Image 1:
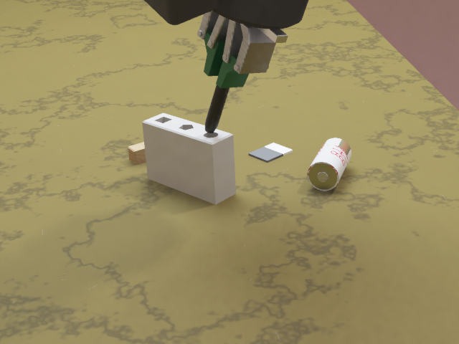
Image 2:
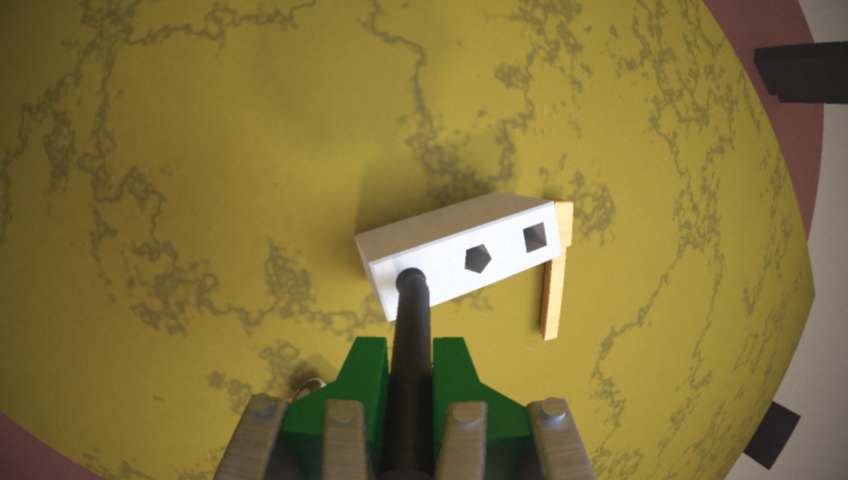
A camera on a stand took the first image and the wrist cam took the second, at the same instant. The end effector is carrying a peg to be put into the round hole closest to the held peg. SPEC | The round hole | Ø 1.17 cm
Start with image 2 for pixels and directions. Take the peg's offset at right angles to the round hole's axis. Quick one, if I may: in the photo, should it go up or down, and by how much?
Down, 1.0 mm
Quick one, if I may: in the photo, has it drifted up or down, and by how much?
Up, 1.0 mm
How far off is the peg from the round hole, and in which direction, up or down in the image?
1.0 mm up
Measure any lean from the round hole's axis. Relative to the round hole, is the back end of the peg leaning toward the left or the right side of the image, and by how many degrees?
Toward the left side, 16 degrees
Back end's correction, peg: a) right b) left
a
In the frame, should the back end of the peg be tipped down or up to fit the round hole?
up
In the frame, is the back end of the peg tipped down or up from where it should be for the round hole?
down
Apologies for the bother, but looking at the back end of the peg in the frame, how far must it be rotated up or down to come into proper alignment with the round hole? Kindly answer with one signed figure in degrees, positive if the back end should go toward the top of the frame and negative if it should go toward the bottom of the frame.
+11°
